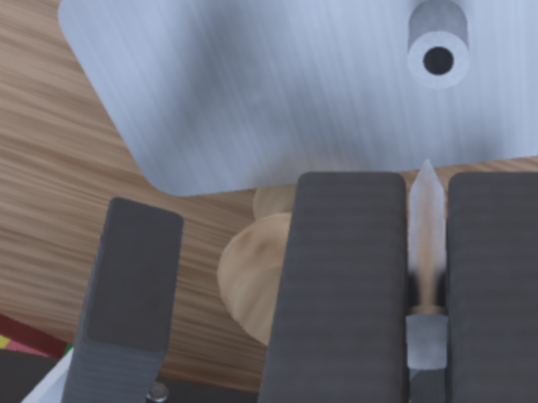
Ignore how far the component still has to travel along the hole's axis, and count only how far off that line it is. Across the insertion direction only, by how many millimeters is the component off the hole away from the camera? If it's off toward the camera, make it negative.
-0.7 mm

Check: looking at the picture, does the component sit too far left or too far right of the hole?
Too far left
